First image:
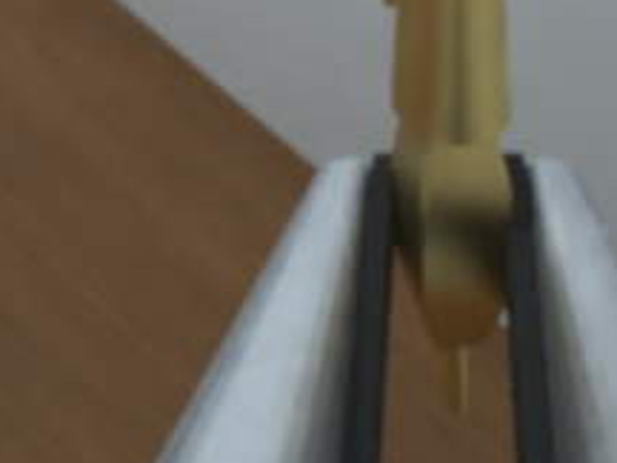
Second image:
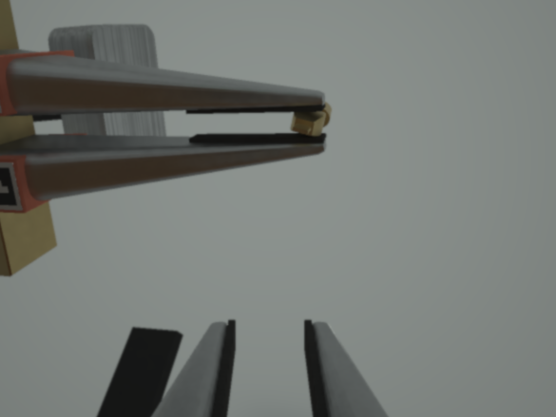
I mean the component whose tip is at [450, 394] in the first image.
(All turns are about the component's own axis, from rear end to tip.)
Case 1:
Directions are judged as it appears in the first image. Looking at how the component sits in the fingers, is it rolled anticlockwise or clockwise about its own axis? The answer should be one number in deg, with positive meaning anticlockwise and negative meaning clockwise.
14.6
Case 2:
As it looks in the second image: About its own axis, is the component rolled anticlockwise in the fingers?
no
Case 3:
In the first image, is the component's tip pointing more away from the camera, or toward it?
away
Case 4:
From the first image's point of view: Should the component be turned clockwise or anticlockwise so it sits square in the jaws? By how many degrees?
clockwise, 14.6 degrees
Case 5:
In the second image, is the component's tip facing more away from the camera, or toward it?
toward
